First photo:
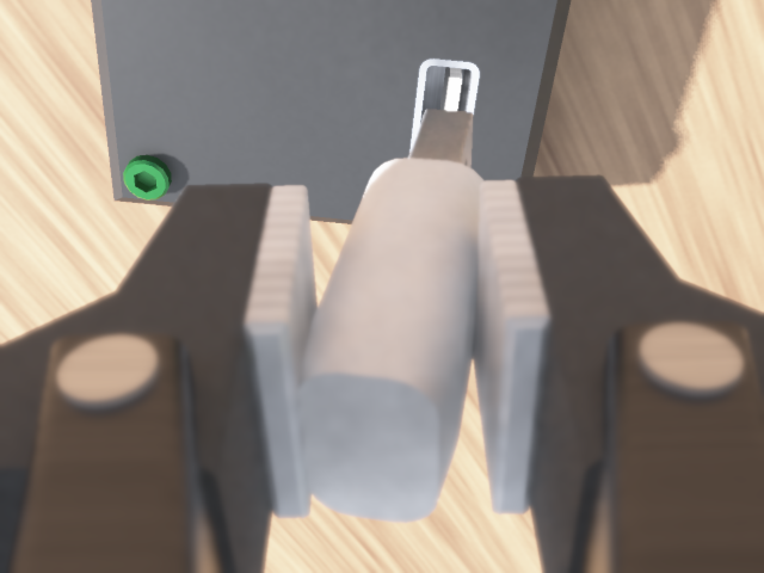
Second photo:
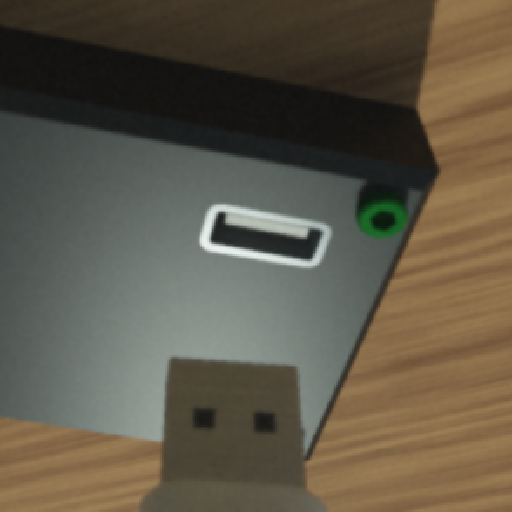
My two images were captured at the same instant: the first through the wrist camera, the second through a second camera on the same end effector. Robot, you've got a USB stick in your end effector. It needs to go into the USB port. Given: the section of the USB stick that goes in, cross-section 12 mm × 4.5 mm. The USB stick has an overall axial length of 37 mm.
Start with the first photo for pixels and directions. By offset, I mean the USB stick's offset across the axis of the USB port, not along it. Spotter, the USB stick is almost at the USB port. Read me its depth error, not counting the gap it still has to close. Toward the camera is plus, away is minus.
+4 mm
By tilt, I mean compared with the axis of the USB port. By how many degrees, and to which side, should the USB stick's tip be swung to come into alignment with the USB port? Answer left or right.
8.4 degrees, left
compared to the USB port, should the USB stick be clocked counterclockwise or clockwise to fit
clockwise
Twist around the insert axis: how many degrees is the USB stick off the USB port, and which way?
6.5°, counterclockwise
